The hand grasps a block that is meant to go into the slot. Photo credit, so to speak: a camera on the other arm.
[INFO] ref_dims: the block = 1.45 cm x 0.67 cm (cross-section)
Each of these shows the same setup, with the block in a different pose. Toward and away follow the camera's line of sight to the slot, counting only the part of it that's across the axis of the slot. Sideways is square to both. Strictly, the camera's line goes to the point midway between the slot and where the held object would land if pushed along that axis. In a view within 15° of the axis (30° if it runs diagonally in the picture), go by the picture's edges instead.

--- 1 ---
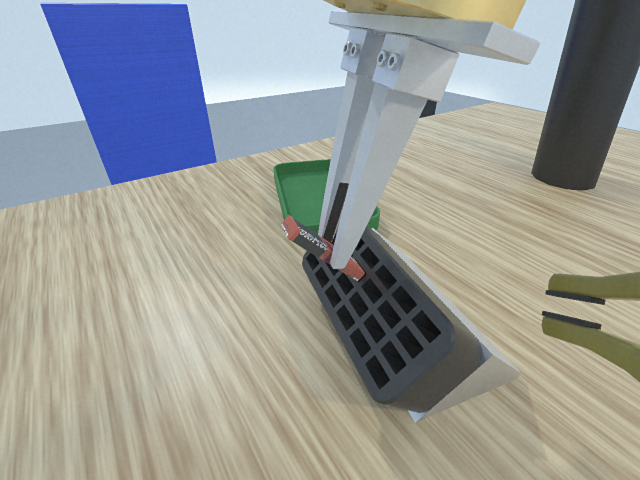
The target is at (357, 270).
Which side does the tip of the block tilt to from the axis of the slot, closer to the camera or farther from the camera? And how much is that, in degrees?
0 degrees

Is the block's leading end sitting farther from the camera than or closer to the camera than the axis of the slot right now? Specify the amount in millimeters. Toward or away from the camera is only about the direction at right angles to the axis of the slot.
0 mm

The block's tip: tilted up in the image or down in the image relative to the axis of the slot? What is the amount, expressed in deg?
0 degrees

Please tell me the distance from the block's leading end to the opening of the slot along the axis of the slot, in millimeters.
1 mm

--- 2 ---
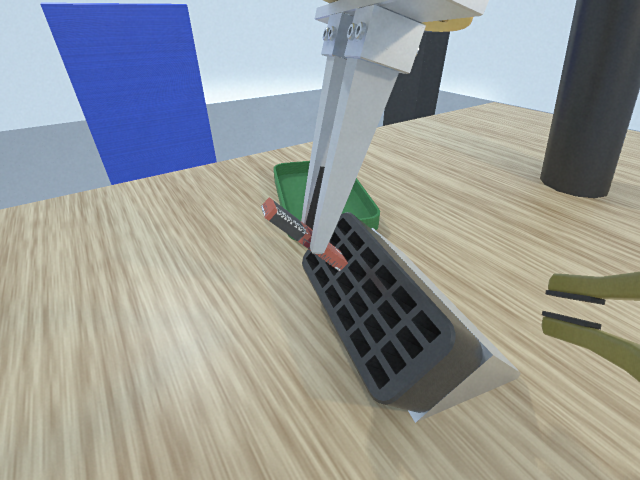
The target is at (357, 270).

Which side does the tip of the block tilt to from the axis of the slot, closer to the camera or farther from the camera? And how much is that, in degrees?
Closer, 5 degrees

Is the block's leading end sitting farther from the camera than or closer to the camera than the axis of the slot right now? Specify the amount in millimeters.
Farther, 4 mm

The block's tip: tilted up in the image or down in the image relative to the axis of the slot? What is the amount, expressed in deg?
Down, 3 degrees

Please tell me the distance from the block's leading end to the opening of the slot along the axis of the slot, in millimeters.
13 mm

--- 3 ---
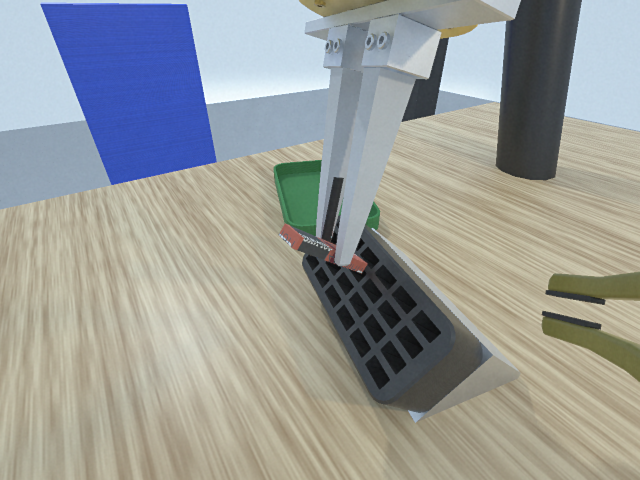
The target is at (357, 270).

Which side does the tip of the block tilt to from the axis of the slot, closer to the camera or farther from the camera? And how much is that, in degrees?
Farther, 8 degrees

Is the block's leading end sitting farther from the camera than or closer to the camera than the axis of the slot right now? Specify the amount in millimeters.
Closer, 1 mm

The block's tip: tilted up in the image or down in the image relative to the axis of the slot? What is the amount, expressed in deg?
Up, 7 degrees

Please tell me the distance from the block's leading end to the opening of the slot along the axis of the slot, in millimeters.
5 mm

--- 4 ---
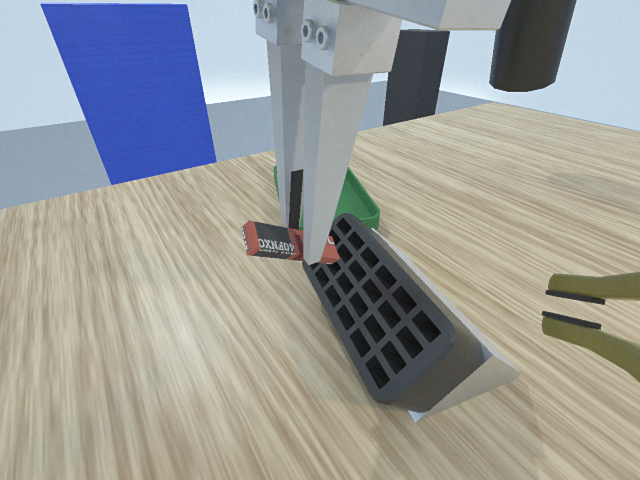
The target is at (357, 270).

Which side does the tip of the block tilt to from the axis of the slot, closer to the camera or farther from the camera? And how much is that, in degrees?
Farther, 11 degrees

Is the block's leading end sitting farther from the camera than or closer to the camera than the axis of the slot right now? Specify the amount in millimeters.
Farther, 2 mm

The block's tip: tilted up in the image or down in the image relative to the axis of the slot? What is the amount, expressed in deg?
Up, 16 degrees

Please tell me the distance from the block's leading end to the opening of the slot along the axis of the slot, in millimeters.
24 mm
